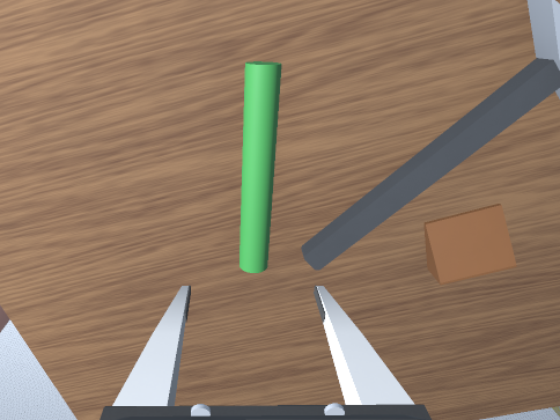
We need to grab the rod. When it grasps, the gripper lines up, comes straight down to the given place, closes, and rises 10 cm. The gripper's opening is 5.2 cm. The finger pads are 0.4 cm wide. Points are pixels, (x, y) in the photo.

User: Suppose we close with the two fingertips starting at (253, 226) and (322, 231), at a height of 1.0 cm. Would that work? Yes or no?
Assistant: No
